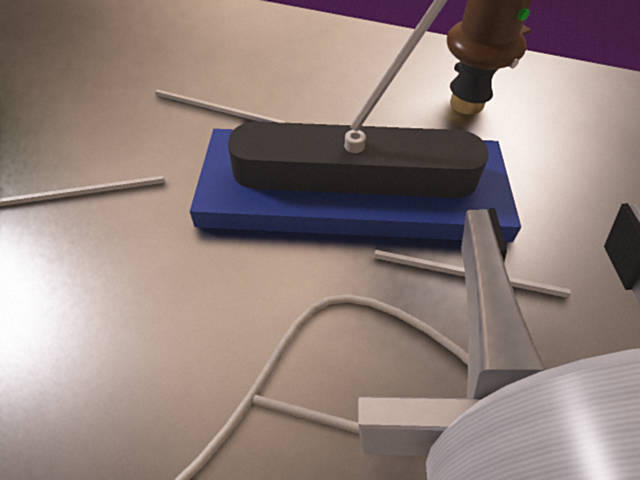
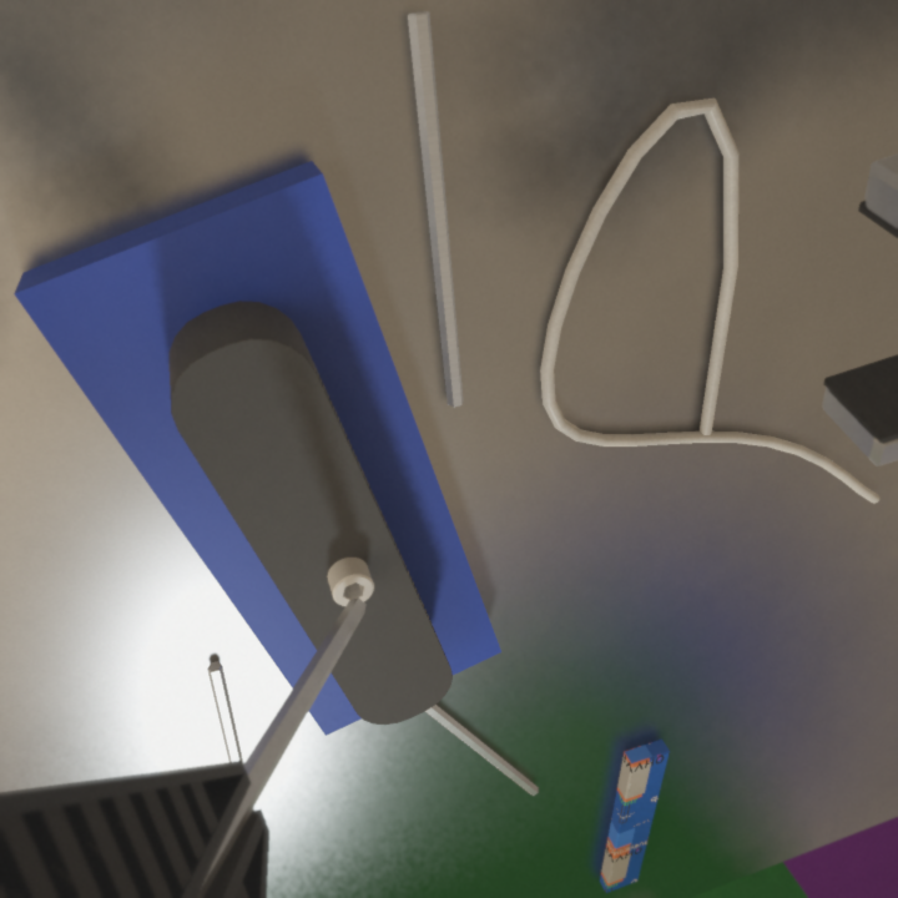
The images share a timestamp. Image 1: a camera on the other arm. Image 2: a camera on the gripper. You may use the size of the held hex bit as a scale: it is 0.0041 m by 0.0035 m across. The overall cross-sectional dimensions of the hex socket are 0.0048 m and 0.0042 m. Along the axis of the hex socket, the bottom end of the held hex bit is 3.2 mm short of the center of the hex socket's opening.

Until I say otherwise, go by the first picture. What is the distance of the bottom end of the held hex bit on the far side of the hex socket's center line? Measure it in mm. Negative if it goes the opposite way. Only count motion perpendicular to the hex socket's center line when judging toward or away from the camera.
0.3

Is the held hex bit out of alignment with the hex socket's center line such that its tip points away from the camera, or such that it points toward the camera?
toward

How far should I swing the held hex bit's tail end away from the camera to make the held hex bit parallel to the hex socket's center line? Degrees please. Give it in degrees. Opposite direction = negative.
-19.7

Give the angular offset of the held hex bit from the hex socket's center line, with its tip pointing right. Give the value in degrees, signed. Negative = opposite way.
-28.4

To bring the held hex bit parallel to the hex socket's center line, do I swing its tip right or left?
right

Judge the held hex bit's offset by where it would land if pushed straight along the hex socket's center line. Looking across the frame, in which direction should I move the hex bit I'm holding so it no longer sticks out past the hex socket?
To the right.
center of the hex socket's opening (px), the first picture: (355, 135)
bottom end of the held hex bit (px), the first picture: (353, 129)
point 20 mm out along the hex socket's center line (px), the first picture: (359, 96)
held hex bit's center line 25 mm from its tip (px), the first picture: (388, 78)
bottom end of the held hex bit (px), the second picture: (357, 606)
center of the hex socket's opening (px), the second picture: (353, 591)
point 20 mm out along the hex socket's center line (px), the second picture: (377, 663)
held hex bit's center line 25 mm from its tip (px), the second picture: (323, 661)
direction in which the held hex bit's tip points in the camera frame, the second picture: [0.11, -0.17, 0.98]
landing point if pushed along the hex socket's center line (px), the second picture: (353, 595)
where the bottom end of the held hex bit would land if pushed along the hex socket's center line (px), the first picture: (353, 135)

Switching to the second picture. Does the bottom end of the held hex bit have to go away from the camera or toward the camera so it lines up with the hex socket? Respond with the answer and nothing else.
toward

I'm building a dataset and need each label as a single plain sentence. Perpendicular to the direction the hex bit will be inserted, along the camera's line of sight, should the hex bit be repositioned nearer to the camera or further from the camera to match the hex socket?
It should be repositioned nearer to the camera.
